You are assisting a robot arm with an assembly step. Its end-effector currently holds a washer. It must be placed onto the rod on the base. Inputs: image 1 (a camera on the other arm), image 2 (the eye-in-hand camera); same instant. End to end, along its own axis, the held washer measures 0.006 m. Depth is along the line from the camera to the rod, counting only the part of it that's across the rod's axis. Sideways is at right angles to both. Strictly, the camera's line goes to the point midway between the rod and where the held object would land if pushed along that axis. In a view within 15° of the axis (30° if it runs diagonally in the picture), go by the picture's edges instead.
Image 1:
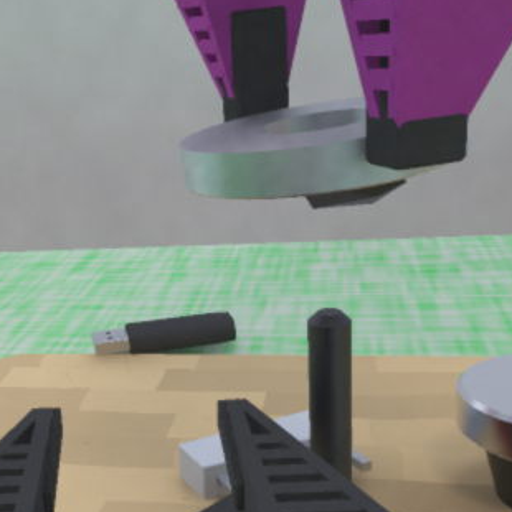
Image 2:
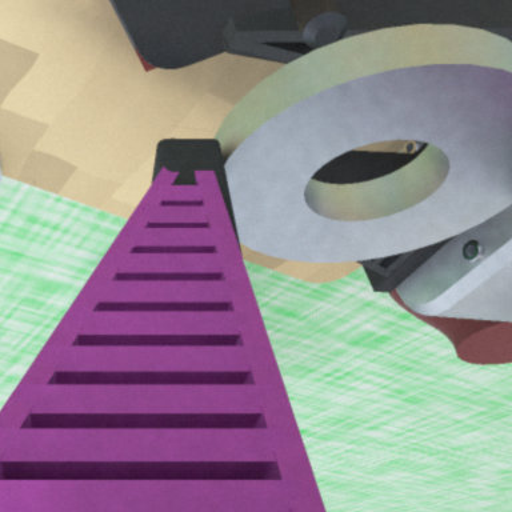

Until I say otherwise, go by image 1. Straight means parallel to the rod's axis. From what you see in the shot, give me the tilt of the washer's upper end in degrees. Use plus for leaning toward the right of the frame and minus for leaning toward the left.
-4°

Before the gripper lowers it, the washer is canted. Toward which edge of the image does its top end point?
Left

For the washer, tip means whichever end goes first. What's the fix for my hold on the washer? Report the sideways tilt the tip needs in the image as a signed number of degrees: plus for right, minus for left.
-4°

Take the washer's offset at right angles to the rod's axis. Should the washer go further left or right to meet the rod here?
right

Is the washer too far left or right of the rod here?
left

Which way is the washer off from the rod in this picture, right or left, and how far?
Left, 1 mm
